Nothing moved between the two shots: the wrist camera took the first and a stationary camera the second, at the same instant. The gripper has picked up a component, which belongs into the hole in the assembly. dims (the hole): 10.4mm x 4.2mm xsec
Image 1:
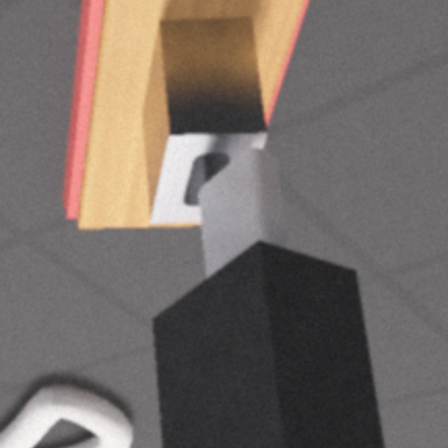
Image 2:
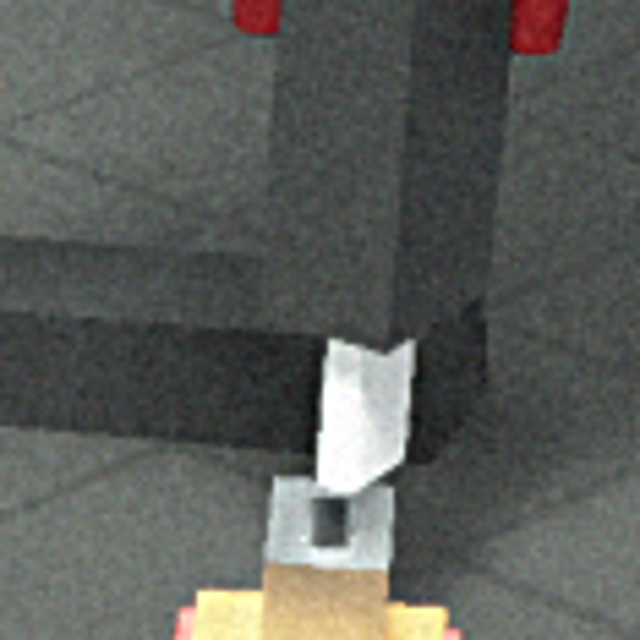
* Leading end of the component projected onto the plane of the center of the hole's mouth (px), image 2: (358, 499)
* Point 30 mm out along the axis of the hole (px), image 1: (230, 413)
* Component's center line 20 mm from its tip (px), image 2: (378, 255)

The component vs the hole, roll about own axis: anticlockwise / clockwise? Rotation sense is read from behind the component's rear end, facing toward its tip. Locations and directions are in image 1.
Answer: Clockwise
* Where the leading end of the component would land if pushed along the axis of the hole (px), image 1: (233, 153)
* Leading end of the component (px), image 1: (236, 174)
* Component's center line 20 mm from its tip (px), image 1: (254, 331)

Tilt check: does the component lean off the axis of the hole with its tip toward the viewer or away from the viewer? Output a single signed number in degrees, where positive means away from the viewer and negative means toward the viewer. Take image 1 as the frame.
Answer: 0.0
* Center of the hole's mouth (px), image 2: (330, 523)
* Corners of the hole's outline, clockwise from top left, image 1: (194, 153), (232, 152), (216, 206), (180, 207)

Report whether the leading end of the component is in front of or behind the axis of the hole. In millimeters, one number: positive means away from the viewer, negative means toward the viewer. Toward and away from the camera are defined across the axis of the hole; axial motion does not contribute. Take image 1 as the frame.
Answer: -4

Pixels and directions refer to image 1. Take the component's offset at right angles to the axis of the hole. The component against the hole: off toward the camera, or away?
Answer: toward the camera
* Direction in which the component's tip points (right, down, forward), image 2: [-0.05, 0.84, 0.53]
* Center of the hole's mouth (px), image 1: (205, 180)
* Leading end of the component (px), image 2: (361, 470)
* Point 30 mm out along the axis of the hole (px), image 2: (355, 198)

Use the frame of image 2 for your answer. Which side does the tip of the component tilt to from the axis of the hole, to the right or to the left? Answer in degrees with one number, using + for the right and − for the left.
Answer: 0.0
